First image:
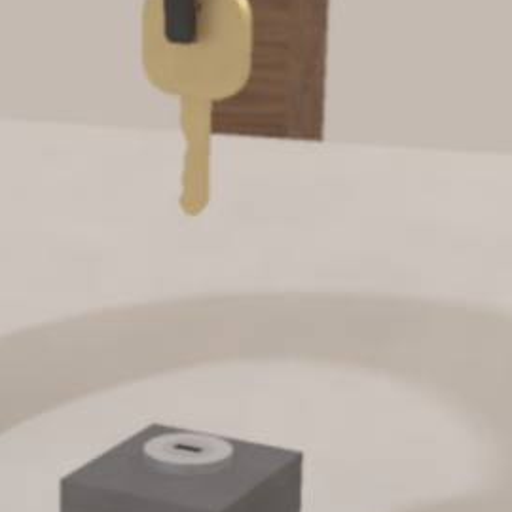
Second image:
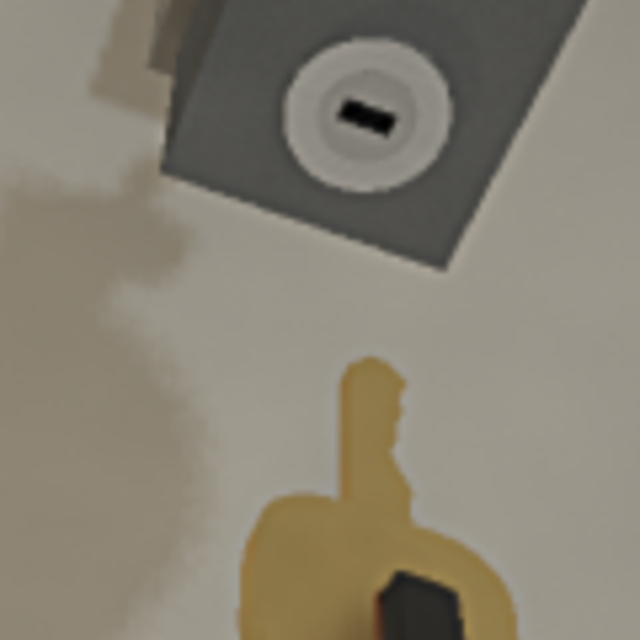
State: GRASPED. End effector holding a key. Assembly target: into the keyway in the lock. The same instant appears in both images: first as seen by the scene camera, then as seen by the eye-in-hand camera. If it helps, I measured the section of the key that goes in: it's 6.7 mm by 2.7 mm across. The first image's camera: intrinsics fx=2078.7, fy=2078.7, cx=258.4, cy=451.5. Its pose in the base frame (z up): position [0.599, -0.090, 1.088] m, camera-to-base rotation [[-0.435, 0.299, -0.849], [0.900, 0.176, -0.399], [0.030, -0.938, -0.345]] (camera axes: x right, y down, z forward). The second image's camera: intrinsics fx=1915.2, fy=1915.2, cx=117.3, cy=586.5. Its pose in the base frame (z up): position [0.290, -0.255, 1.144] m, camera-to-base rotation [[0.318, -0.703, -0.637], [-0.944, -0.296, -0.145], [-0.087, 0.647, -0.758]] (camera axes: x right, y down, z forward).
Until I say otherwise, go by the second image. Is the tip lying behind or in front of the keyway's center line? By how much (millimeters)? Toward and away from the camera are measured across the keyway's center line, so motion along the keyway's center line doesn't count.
0.0 mm
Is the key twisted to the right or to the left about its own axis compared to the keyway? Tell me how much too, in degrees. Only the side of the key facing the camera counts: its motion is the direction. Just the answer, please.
0.0°
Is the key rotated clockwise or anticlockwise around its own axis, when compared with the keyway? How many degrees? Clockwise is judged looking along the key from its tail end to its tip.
0.0°
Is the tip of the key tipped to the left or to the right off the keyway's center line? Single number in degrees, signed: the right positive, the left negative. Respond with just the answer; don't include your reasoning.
-0.1
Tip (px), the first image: (192, 214)
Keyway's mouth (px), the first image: (188, 448)
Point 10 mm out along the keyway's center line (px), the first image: (189, 408)
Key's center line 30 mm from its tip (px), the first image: (195, 82)
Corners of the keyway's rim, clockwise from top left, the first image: (171, 447), (177, 443), (204, 449), (198, 453)
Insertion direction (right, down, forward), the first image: [-0.03, 0.94, 0.35]
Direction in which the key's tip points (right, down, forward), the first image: [-0.03, 0.94, 0.35]
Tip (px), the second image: (373, 368)
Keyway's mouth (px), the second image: (367, 117)
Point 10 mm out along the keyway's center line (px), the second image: (368, 154)
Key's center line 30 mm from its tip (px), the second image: (378, 549)
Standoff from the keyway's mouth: 56.8 mm
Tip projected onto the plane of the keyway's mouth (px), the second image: (367, 117)
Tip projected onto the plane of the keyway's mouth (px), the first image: (188, 448)
